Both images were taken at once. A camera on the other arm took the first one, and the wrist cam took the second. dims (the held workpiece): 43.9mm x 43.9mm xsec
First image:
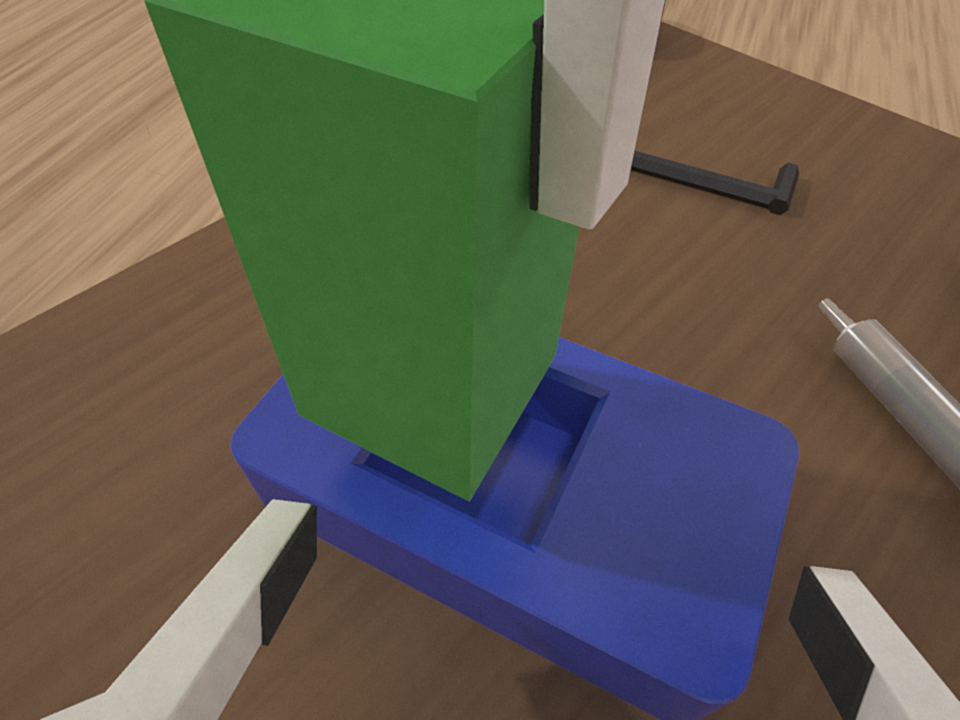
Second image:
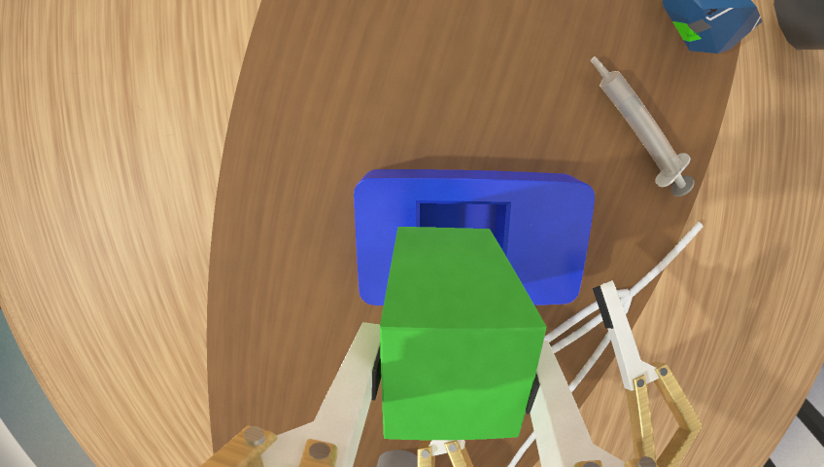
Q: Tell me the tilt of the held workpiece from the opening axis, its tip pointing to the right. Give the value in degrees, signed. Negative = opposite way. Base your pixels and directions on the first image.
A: -1
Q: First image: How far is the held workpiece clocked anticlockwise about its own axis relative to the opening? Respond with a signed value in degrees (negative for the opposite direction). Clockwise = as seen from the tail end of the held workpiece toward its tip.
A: -1
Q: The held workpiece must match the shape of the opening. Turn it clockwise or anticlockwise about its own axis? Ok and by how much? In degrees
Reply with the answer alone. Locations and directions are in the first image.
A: 1° anticlockwise
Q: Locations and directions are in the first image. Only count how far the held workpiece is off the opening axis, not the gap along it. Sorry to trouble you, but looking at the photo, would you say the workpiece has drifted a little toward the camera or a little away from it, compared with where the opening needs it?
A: away
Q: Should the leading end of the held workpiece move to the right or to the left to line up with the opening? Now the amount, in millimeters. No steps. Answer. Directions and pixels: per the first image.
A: 13 mm right
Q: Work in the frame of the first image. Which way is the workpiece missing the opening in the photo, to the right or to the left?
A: It's missing it to the left.
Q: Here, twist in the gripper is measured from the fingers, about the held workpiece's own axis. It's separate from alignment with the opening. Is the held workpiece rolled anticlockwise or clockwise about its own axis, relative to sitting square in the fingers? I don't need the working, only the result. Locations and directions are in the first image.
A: Anticlockwise
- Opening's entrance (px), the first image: (486, 425)
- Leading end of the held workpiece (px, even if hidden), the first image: (432, 385)
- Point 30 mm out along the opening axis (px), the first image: (487, 353)
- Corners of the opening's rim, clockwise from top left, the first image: (450, 333), (601, 393), (531, 541), (361, 460)
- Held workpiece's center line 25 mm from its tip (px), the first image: (427, 314)
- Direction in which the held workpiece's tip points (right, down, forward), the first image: [-0.02, 0.62, 0.79]
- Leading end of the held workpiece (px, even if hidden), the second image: (441, 269)
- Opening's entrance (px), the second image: (462, 246)
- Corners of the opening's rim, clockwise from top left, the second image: (419, 204), (507, 205), (500, 284), (419, 284)
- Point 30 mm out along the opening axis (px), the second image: (468, 269)
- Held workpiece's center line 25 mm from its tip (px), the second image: (445, 292)
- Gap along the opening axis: 17 mm
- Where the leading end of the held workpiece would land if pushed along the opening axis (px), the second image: (440, 256)
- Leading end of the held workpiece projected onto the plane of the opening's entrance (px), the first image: (436, 425)
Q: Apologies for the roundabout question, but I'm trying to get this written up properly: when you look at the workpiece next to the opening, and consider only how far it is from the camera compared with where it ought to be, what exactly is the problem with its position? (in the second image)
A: It's too far from the camera
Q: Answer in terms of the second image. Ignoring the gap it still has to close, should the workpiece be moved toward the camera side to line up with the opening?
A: Yes
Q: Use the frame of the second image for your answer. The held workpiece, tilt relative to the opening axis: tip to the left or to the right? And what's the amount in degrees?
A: 1° left
